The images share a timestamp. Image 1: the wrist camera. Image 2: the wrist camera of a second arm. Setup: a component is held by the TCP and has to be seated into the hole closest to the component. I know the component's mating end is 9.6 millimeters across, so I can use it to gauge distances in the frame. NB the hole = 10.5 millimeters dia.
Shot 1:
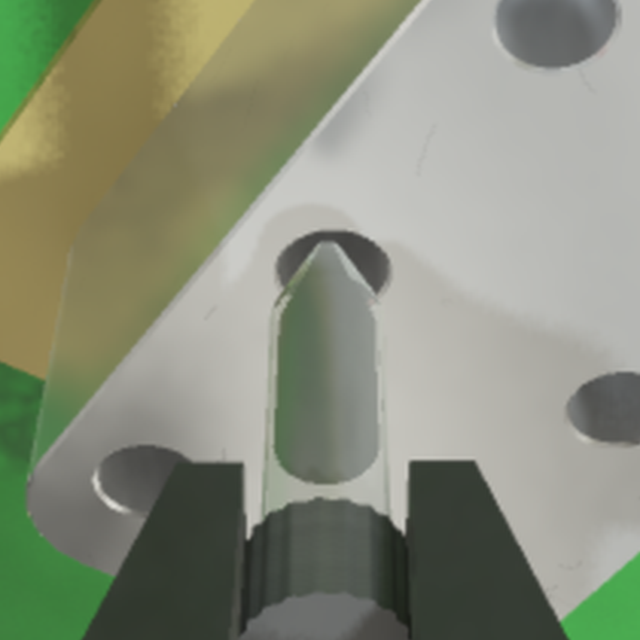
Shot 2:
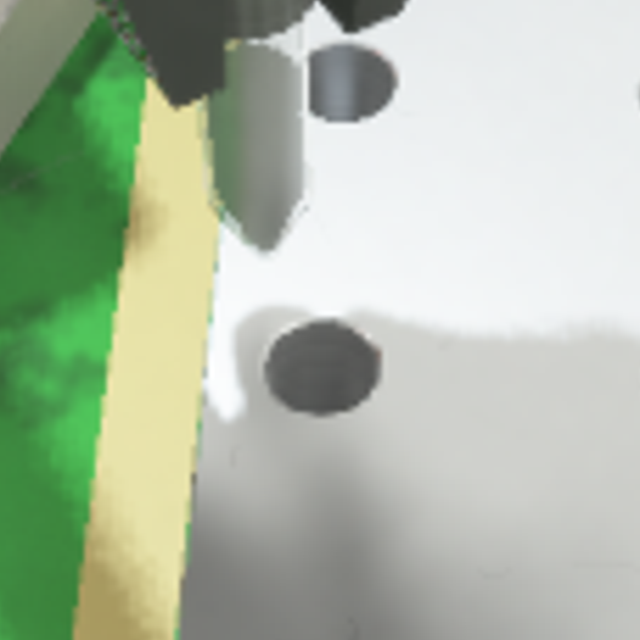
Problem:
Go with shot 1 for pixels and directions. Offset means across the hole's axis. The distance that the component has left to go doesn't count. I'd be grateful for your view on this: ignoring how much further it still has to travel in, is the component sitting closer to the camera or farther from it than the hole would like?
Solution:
closer
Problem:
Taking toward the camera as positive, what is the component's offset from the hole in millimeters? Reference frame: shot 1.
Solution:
9 mm
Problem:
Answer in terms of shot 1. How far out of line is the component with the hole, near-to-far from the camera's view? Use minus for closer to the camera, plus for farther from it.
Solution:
-9 mm
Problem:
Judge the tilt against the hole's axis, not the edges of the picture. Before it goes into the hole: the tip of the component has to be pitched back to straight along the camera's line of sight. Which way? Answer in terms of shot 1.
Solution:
Toward the lens
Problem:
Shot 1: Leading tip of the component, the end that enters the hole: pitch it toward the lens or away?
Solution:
Toward the lens
